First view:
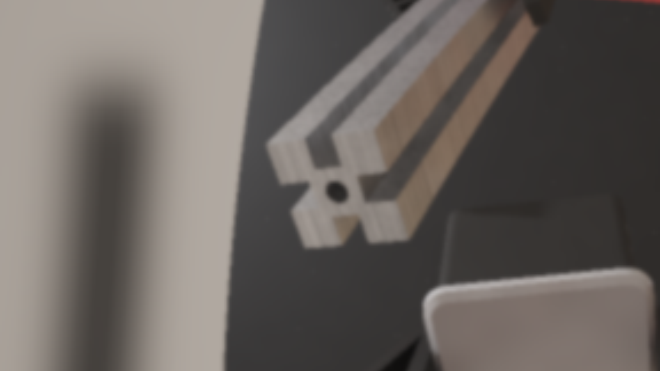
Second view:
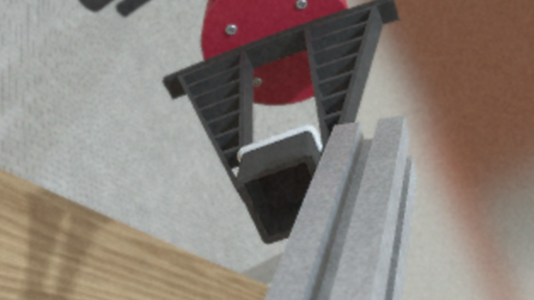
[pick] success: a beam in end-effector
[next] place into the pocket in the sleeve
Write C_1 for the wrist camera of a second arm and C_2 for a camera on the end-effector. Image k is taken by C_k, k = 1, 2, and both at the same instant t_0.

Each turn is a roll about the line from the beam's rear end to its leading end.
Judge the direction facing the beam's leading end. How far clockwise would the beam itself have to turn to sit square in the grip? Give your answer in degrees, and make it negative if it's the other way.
-9
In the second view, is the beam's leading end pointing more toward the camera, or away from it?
Away
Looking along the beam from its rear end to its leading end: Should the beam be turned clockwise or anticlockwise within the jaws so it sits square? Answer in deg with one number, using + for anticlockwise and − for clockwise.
-9
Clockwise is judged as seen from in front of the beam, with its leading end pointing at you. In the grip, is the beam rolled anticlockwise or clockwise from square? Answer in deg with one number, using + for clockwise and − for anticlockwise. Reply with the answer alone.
9
